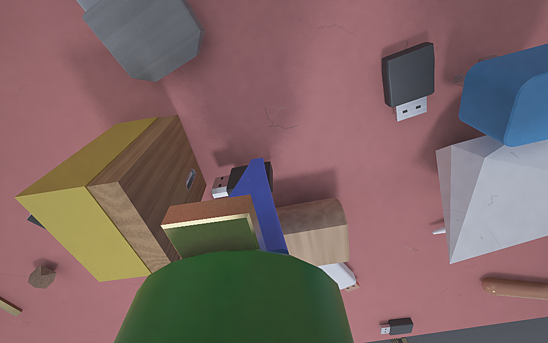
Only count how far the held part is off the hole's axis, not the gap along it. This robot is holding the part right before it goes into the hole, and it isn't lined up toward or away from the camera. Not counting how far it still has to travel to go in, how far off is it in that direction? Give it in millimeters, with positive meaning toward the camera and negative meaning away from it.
-3.9 mm

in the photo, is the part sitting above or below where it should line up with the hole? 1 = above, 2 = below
2

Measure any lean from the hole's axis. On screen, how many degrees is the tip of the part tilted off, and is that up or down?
2°, down

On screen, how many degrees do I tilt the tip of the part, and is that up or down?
2°, up
